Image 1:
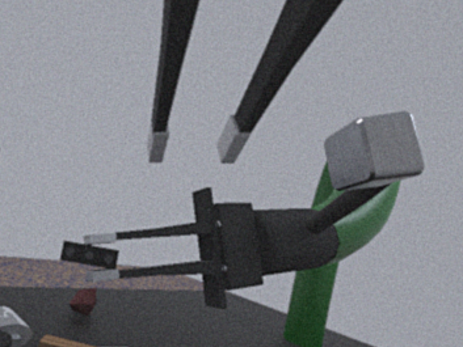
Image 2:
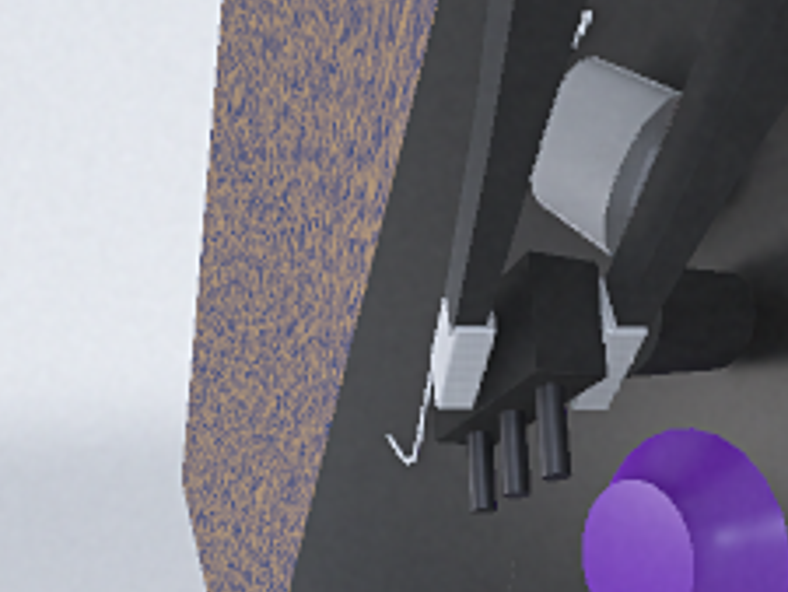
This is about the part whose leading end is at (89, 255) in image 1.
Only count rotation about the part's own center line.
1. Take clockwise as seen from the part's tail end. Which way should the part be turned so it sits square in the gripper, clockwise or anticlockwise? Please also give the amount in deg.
Clockwise, 15°
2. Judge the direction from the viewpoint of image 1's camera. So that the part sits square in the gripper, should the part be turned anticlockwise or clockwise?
Anticlockwise
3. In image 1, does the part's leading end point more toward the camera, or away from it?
Toward
